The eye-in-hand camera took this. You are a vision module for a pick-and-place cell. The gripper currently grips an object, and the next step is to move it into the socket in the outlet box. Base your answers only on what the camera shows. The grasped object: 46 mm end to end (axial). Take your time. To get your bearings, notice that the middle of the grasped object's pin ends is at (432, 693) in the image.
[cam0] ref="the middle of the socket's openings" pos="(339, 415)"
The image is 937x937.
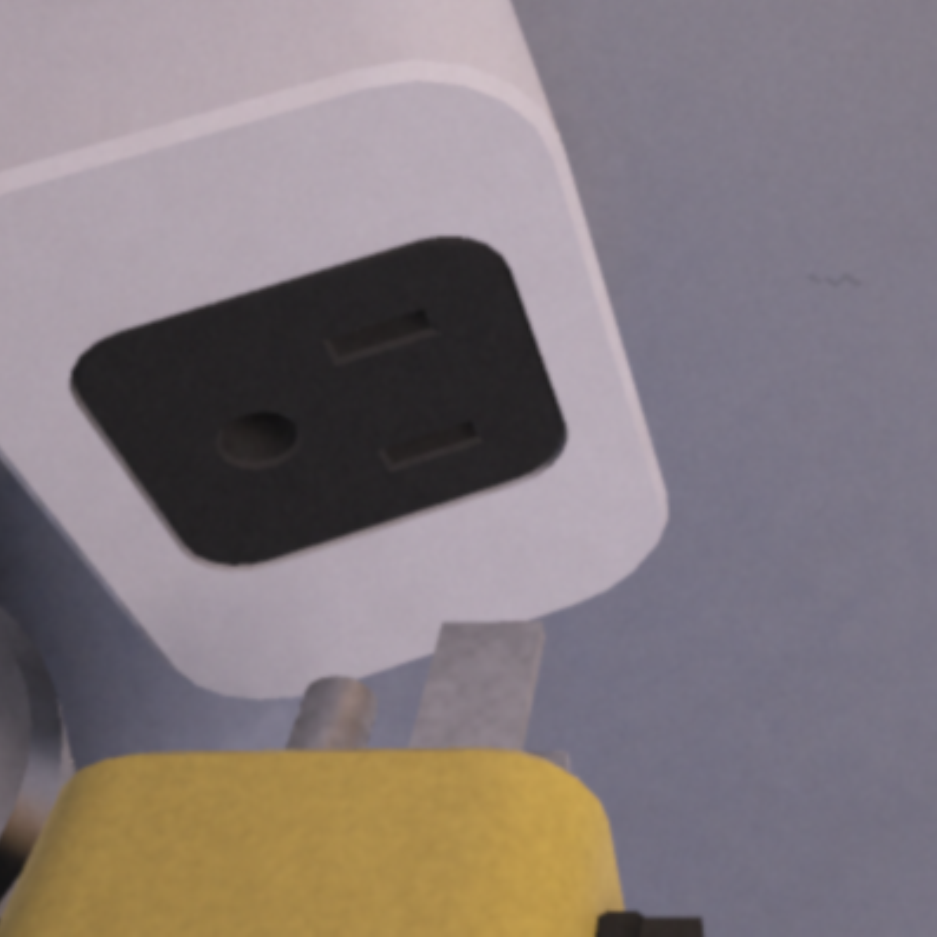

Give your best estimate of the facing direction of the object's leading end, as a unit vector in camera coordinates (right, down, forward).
[0.01, -0.61, 0.79]

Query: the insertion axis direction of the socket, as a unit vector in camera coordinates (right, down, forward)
[-0.33, -0.70, 0.63]

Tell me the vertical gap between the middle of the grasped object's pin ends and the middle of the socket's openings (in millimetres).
23.7 mm

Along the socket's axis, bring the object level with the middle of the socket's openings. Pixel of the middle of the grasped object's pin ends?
(377, 432)

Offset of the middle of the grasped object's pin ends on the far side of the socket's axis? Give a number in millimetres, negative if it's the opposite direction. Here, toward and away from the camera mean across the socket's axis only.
+2.6

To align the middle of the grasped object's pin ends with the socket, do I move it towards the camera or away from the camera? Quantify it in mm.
towards, 2.6 mm

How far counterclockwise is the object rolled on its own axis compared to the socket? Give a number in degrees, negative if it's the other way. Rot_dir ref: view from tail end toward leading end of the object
-6

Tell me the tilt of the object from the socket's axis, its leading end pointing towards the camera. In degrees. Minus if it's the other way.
-9

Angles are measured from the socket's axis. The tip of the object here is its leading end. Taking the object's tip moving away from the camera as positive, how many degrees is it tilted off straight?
9°

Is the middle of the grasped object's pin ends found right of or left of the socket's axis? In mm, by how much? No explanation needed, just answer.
right, 2.4 mm

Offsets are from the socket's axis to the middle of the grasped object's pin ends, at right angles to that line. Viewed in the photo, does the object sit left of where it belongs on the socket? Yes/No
No

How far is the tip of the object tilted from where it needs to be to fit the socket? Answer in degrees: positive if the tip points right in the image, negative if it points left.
+20°
